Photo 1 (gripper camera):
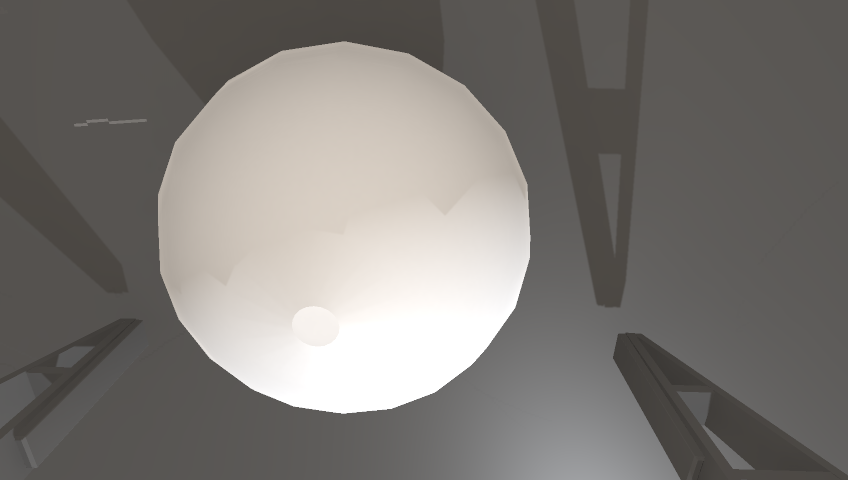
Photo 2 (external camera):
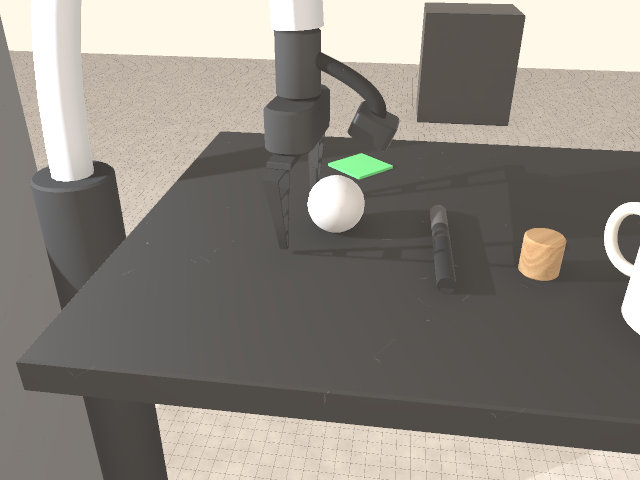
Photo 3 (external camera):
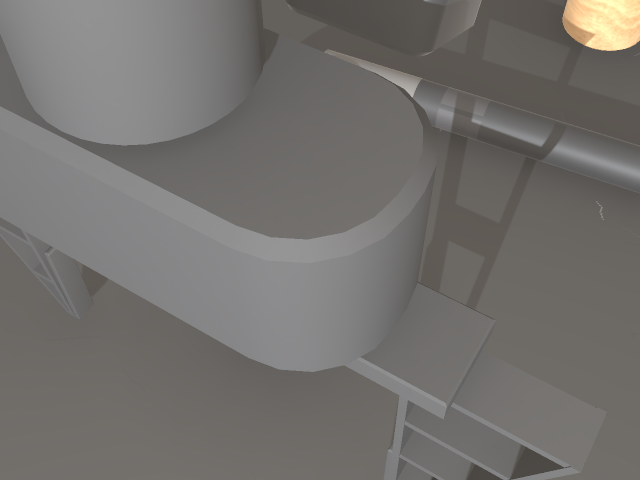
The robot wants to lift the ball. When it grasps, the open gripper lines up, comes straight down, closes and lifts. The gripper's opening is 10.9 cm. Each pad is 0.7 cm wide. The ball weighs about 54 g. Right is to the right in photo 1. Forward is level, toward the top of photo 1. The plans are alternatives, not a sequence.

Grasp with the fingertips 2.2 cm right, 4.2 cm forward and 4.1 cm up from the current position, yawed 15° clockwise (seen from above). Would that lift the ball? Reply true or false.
false

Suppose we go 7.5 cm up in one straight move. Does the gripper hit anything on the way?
No

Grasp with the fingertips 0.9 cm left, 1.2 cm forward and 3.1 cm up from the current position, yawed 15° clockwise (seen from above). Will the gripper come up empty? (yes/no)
yes

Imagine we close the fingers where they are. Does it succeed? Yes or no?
No

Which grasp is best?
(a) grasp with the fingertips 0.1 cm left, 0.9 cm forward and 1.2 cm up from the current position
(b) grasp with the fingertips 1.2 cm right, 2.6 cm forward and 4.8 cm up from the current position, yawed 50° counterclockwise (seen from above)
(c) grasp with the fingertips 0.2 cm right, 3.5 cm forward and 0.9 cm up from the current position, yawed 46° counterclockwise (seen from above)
(c)

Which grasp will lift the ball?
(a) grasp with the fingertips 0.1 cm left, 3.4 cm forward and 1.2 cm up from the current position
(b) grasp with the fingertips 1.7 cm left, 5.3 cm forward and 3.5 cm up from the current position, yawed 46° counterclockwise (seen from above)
(a)

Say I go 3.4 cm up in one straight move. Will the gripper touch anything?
No

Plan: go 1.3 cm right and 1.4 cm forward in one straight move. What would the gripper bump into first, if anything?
Nothing
